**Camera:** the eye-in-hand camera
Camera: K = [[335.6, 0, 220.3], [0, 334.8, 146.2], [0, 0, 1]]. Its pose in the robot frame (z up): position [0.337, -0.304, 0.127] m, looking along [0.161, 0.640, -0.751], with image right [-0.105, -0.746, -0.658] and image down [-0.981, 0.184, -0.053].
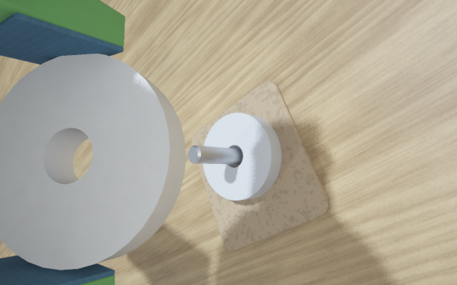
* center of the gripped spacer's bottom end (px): [94, 161]
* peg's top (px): [192, 154]
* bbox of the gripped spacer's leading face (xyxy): [15, 69, 186, 261]
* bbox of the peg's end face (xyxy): [188, 147, 197, 161]
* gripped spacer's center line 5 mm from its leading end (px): [79, 157]
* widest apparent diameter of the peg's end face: 14 px
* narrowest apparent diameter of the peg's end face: 10 px
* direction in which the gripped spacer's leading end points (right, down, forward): [0.24, 0.16, 0.96]
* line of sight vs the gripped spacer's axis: 35.1°
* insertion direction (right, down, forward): [0.66, 0.05, 0.75]
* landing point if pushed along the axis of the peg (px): [256, 164]
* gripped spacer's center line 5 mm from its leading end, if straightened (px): [70, 160]
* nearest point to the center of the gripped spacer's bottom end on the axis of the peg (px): [37, 146]
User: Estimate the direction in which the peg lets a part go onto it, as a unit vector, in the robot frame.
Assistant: [0.00, 0.00, -1.00]
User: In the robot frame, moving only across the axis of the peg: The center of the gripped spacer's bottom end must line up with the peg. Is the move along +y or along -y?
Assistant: +y
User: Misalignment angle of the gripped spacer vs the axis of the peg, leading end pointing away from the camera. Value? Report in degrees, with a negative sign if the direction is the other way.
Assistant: 26.9
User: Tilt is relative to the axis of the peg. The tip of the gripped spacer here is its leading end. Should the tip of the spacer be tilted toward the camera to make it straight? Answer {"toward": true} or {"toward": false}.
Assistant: {"toward": true}
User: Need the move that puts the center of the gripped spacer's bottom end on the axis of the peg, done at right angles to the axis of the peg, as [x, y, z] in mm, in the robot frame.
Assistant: [8.5, 29.3, 0.0]
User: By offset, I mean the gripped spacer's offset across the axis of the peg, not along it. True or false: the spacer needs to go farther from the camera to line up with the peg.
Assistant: True
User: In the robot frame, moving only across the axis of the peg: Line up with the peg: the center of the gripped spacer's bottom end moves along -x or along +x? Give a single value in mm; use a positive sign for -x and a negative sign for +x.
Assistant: -8.5
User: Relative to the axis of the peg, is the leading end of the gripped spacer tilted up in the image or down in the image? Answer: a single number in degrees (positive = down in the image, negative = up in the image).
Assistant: 6.7
